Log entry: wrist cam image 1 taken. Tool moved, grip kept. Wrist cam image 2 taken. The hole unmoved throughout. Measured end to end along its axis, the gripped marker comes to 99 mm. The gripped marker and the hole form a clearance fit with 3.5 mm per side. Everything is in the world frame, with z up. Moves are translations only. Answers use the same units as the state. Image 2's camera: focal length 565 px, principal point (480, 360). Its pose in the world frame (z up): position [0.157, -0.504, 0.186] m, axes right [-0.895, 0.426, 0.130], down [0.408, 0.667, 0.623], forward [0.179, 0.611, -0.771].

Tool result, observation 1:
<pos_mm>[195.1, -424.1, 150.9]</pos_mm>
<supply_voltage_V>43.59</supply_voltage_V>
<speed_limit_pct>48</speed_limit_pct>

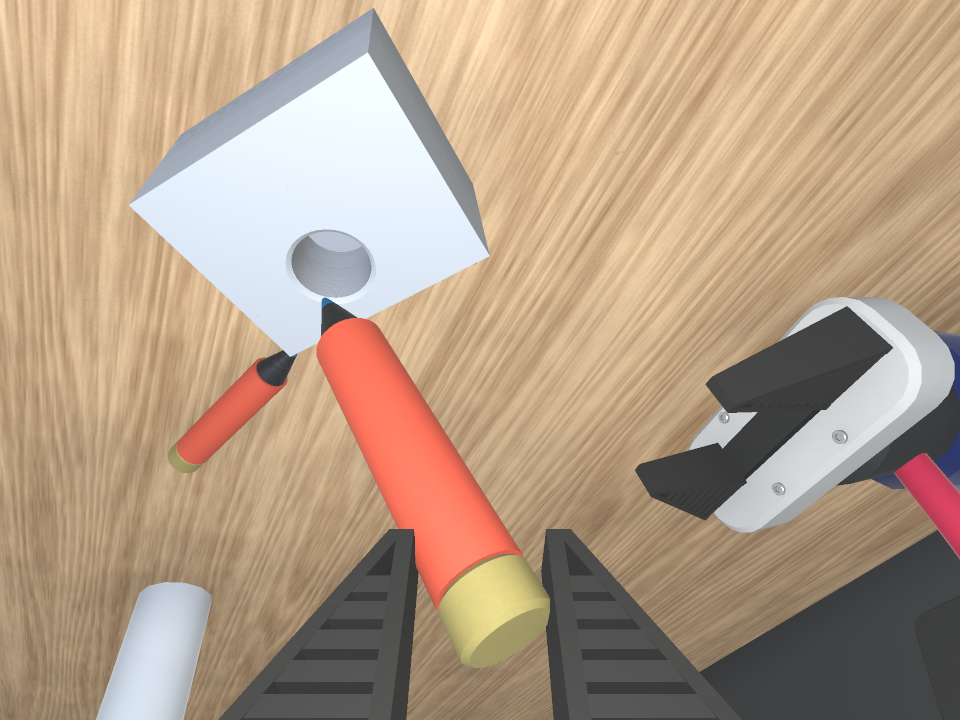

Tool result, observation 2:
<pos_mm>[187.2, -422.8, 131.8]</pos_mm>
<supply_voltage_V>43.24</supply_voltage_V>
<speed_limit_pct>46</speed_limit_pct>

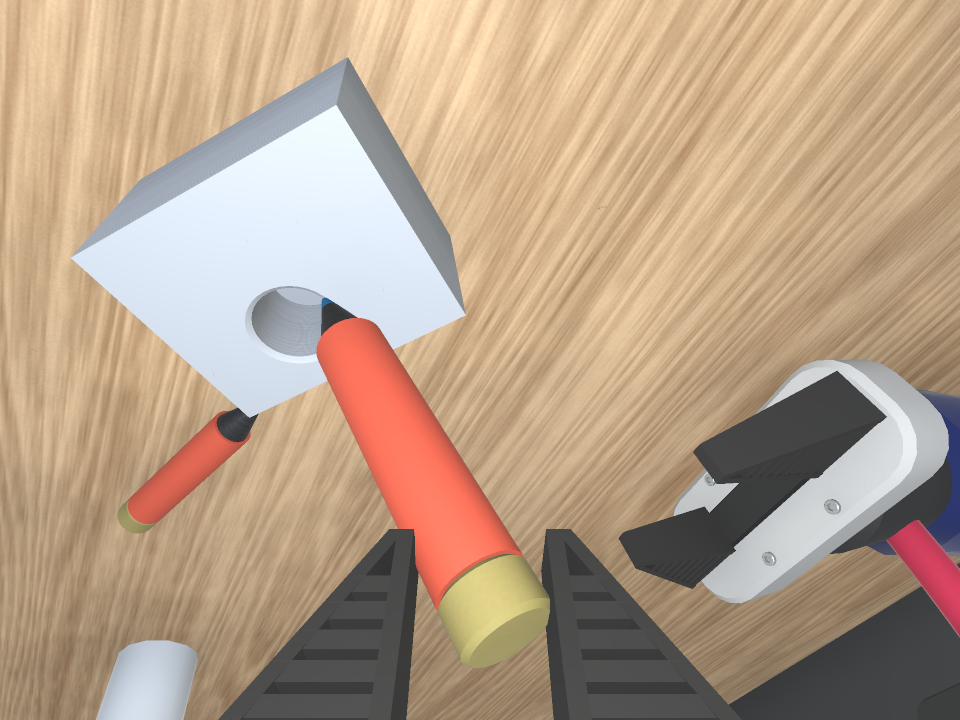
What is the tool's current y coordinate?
-422.8 mm
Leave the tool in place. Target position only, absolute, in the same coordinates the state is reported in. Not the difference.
[187.2, -422.8, 131.8]
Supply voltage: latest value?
43.24 V
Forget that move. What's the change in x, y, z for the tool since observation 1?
[-7.9, 1.3, -19.1]
